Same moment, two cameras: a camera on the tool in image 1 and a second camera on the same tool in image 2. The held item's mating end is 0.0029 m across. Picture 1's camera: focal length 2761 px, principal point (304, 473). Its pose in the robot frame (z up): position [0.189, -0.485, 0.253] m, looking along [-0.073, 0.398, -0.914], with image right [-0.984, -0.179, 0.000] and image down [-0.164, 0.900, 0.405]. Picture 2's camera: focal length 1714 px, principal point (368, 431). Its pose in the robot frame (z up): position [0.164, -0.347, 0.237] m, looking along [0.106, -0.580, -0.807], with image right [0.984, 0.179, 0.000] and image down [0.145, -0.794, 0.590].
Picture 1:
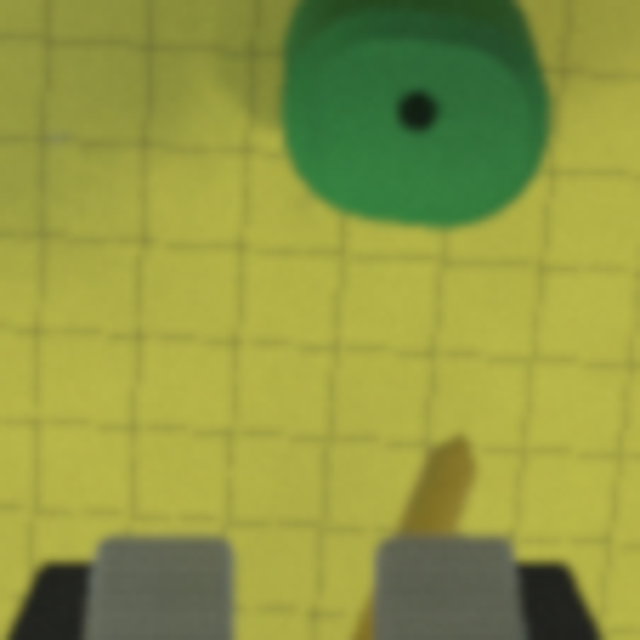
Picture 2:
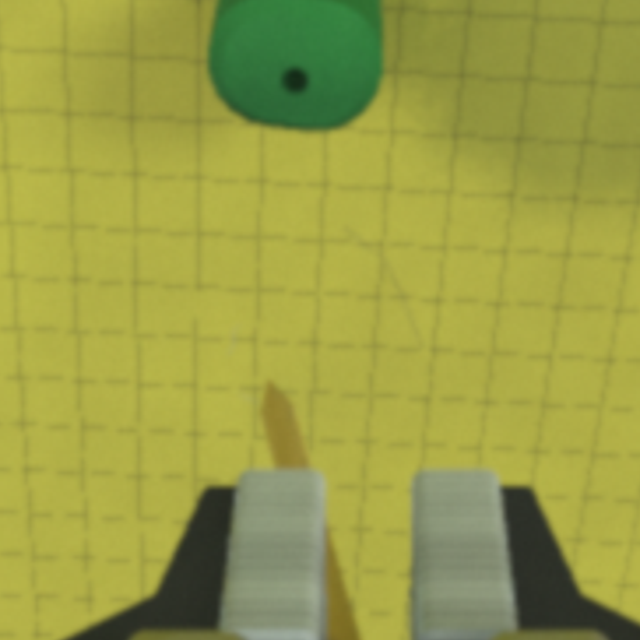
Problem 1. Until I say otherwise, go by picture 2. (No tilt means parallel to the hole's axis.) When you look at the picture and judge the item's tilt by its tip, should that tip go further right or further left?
The tip should go further right.
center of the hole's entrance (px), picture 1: (417, 111)
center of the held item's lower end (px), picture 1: (462, 436)
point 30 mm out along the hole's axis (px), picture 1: (435, 247)
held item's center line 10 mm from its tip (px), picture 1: (432, 513)
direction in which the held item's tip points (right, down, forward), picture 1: [0.20, -0.39, 0.90]
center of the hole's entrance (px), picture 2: (295, 80)
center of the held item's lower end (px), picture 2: (269, 381)
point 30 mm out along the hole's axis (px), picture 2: (284, 208)
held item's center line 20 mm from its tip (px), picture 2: (309, 529)
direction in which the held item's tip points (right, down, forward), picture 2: [-0.20, -0.58, 0.79]
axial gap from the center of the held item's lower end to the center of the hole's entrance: 60.4 mm
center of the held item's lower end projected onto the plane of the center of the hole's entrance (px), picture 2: (294, 80)
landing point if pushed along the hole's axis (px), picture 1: (419, 112)
